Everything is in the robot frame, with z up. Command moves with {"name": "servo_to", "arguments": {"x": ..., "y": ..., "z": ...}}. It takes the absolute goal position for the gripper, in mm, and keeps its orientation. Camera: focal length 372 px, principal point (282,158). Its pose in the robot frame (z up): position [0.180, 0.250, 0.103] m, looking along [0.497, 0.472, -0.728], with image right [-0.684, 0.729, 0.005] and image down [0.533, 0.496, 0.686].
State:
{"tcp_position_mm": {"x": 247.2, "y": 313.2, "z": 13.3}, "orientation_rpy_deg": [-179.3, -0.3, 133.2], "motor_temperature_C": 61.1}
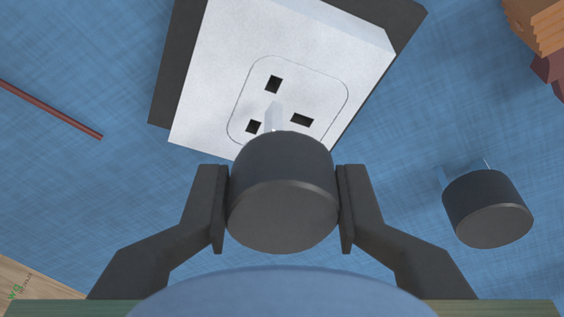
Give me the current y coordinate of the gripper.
313.2 mm
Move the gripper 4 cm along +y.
{"name": "servo_to", "arguments": {"x": 247.2, "y": 353.2, "z": 13.3}}
